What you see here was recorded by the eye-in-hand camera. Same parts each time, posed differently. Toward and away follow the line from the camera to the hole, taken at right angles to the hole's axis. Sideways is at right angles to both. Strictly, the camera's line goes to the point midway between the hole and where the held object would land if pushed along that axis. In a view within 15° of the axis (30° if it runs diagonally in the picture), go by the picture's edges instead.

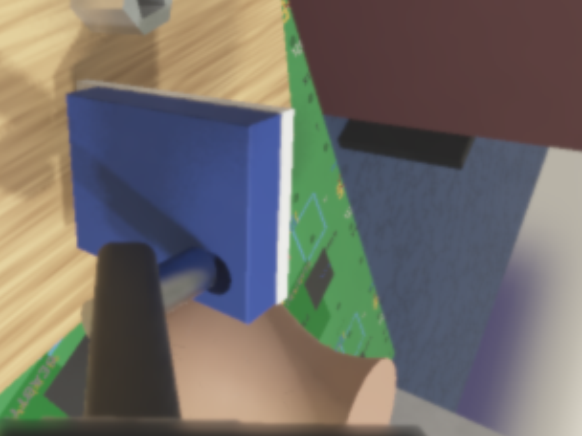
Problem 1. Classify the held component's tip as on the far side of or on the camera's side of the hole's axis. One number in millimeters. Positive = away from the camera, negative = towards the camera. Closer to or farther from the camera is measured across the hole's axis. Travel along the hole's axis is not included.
1.4
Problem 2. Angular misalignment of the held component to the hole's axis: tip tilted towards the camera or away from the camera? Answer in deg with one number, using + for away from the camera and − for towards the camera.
1
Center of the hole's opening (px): (212, 273)
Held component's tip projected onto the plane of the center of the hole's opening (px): (203, 265)
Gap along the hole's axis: 2.1 mm

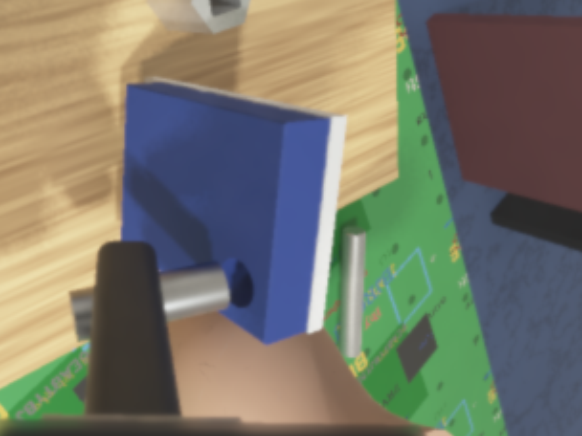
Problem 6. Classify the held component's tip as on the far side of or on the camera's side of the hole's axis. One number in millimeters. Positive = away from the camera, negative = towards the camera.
1.3
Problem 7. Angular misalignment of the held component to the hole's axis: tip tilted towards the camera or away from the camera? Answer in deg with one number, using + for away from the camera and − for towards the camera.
-19
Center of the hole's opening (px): (236, 283)
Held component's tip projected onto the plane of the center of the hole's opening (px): (232, 281)
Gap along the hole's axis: 4.5 mm

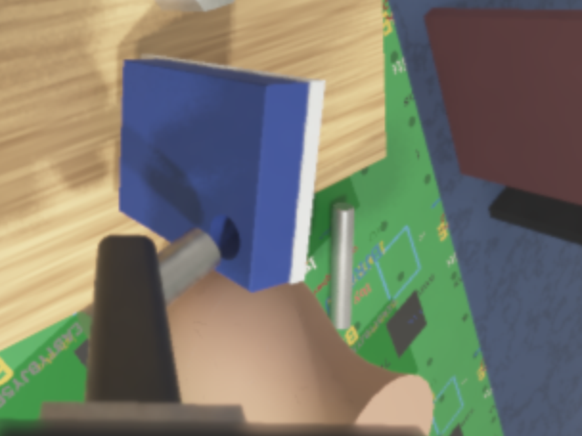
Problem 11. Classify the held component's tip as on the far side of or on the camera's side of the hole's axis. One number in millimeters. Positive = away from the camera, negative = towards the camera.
-0.9
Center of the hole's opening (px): (224, 237)
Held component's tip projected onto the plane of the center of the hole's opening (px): (227, 242)
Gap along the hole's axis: 8.8 mm

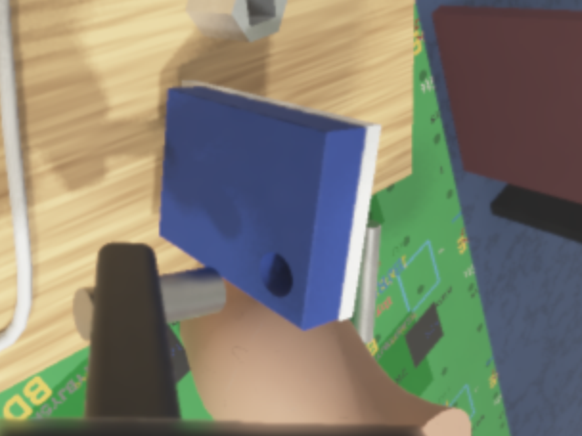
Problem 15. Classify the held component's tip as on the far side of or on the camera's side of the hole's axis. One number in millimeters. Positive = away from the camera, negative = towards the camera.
2.9
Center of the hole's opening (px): (275, 274)
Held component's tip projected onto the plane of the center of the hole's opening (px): (268, 273)
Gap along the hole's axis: 21.7 mm

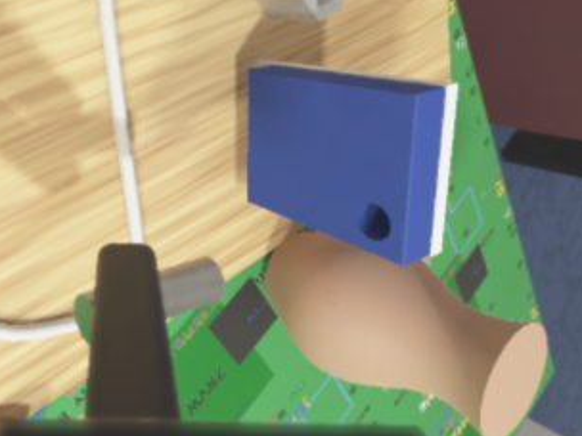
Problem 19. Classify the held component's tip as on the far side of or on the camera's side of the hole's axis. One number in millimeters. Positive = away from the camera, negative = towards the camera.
0.9
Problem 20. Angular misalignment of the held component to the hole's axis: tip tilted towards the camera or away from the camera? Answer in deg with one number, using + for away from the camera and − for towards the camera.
2
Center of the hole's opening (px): (373, 221)
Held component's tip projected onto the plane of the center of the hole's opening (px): (368, 216)
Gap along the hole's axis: 69.9 mm

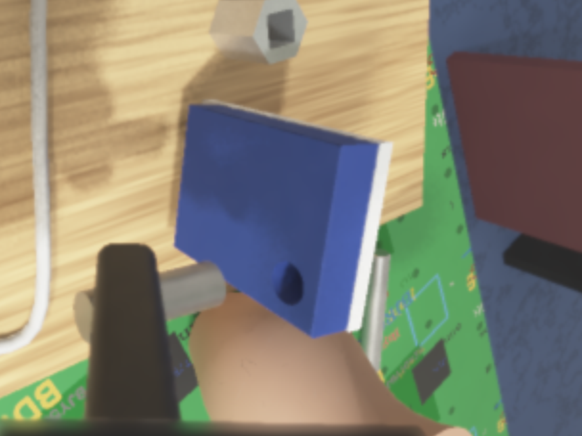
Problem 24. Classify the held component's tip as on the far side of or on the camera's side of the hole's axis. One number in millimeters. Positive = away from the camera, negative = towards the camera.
-1.6
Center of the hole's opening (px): (287, 283)
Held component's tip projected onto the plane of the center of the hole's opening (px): (288, 270)
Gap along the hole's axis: 29.6 mm

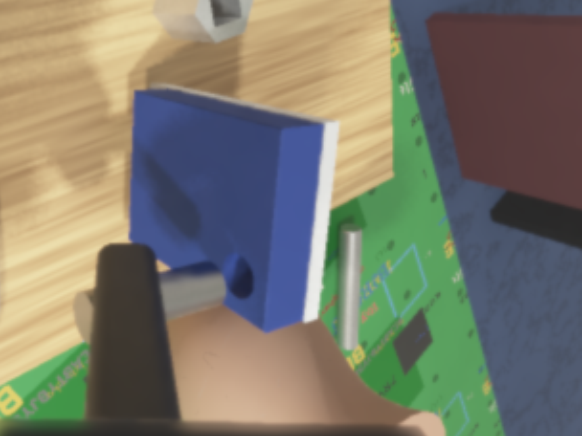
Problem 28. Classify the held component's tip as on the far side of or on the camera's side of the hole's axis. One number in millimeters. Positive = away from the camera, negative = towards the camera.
0.0
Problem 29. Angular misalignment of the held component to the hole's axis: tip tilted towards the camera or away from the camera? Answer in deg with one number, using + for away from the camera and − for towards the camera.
0
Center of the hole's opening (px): (238, 276)
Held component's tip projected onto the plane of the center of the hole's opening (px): (238, 276)
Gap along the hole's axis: 10.0 mm

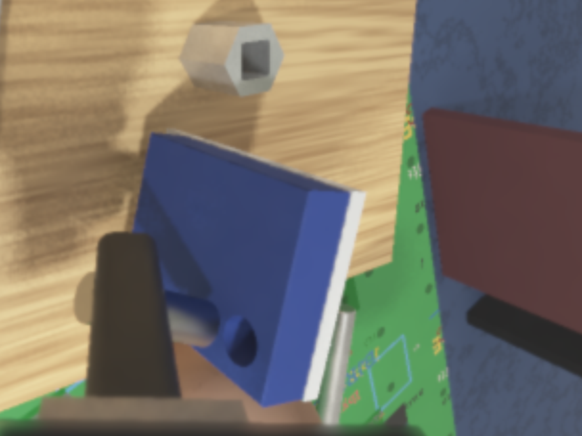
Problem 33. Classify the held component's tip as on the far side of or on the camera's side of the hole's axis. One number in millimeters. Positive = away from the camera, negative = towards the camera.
8.1
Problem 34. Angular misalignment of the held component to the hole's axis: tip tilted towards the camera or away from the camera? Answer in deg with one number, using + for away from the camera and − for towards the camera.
7
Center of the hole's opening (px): (239, 341)
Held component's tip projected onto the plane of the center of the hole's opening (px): (217, 321)
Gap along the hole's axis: 5.0 mm
